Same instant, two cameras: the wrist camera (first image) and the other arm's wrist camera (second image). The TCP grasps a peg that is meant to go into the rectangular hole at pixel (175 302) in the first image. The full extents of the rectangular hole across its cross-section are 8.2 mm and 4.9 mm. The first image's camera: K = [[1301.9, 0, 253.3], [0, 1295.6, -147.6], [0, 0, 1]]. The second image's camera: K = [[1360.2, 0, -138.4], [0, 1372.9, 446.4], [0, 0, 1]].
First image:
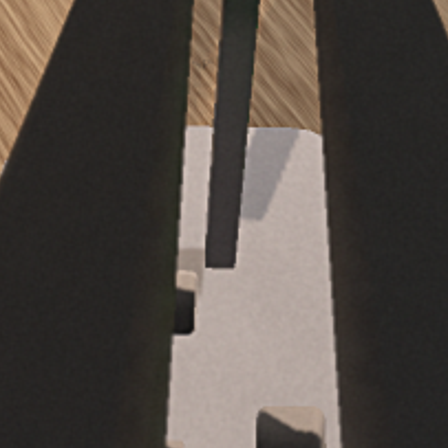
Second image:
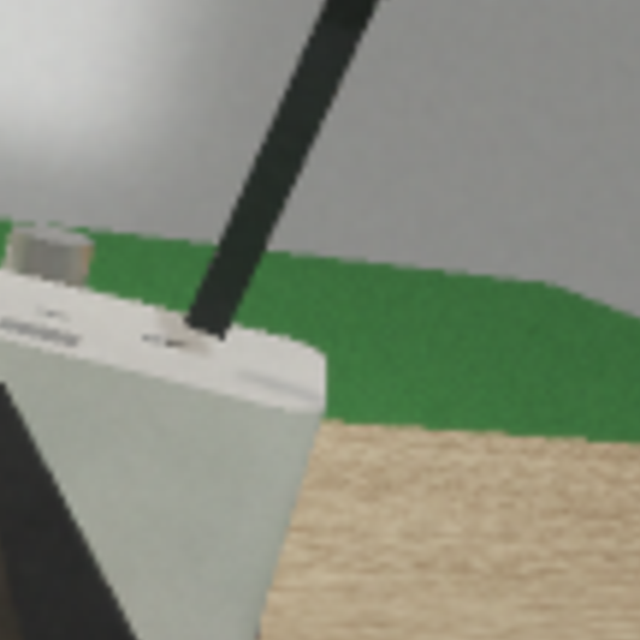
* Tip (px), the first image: [220, 246]
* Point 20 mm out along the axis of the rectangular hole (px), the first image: [171, 222]
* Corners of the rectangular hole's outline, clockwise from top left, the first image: [158, 272], [195, 273], [193, 333], [155, 333]
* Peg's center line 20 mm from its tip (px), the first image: [229, 140]
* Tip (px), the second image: [203, 330]
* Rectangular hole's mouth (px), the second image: [168, 342]
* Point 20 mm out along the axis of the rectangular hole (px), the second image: [197, 227]
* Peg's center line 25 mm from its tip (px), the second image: [267, 188]
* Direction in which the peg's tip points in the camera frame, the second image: [-0.30, 0.86, 0.42]
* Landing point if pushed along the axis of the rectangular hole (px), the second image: [196, 357]
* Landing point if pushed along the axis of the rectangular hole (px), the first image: [220, 264]

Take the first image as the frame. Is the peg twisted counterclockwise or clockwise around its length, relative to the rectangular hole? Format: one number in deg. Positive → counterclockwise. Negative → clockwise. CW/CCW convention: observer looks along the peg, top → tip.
0

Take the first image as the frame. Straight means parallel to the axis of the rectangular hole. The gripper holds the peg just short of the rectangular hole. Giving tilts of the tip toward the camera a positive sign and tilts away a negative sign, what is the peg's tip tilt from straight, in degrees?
+9°

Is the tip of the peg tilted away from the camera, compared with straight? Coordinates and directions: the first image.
No

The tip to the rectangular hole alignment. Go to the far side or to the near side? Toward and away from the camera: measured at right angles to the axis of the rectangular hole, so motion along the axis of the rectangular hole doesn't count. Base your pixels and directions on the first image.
Near side

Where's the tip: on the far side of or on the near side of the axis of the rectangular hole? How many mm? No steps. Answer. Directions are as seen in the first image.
5 mm to the far side
